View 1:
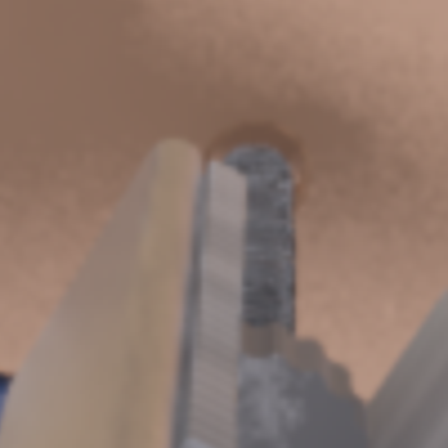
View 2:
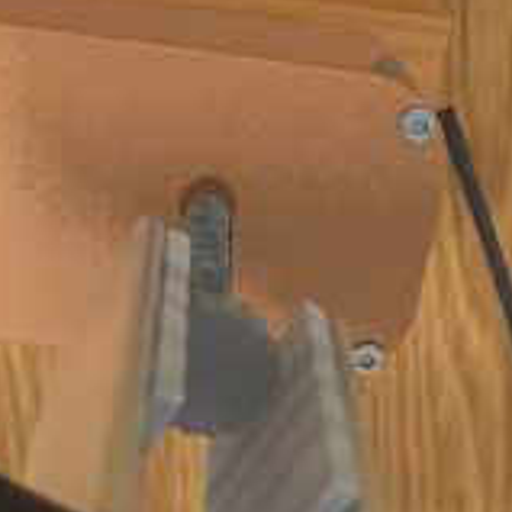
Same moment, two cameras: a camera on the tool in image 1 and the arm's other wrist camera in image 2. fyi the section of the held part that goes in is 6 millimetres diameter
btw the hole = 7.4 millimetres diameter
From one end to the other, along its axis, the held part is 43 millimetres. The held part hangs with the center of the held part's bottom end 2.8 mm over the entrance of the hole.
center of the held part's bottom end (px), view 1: (254, 178)
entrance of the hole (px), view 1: (257, 172)
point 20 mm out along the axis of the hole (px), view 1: (253, 281)
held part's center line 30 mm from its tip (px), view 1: (248, 358)
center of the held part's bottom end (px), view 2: (208, 217)
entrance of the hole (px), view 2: (207, 205)
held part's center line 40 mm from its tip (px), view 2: (206, 358)
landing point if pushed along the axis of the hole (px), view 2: (208, 210)
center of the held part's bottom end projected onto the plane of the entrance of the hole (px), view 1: (255, 165)
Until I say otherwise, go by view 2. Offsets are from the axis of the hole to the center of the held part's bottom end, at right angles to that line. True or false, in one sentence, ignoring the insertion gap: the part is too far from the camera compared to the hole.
True, it is too far from the camera.
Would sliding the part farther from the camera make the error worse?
Yes
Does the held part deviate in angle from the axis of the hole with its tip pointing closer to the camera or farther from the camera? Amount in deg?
0°
